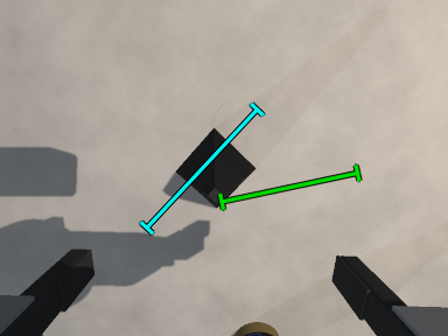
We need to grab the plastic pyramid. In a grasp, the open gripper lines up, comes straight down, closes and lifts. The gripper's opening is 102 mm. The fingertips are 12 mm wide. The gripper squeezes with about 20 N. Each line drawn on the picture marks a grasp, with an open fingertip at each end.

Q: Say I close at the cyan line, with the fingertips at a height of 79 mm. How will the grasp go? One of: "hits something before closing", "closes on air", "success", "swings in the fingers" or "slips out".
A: closes on air
